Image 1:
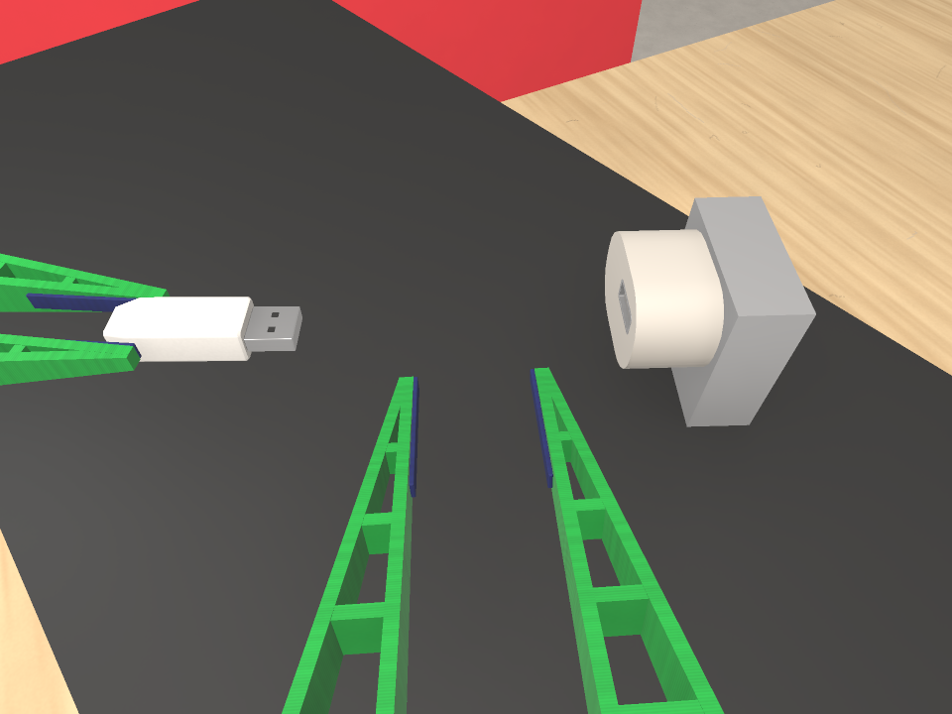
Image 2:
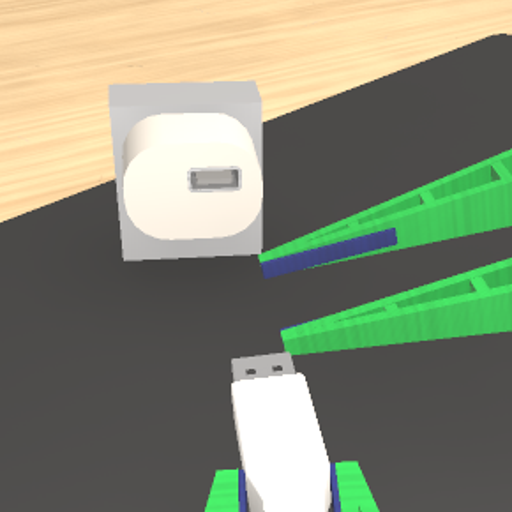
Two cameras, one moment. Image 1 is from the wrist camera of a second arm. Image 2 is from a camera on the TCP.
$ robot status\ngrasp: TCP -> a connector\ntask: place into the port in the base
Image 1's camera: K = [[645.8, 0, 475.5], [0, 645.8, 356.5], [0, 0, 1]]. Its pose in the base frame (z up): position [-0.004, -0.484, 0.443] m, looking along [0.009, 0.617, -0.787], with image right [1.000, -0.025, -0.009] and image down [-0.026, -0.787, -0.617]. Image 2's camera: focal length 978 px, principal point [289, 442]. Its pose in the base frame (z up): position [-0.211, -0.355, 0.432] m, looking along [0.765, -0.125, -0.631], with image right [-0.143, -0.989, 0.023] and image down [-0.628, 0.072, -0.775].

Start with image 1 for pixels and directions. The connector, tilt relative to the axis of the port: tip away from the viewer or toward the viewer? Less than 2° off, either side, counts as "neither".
neither

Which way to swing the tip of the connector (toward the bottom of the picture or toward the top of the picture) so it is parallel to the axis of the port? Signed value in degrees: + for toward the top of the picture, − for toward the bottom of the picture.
1.1

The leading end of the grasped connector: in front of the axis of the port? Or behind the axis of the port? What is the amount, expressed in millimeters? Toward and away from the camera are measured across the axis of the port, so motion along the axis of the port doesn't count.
0 mm
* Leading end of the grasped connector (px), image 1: [297, 328]
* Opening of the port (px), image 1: [624, 306]
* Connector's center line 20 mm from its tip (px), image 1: [218, 328]
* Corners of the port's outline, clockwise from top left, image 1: [622, 281], [631, 318], [627, 332], [619, 295]
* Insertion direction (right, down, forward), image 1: [1.00, -0.03, 0.01]
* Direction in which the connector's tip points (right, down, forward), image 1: [1.00, -0.01, 0.03]
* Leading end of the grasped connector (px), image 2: [261, 364]
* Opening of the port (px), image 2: [214, 179]
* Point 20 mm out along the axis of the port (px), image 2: [221, 213]
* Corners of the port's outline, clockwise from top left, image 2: [190, 171], [238, 169], [238, 187], [191, 189]
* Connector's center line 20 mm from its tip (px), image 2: [274, 421]
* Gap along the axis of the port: 83 mm
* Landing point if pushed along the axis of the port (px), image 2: [223, 188]
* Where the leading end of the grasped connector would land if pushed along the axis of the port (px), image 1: [624, 320]
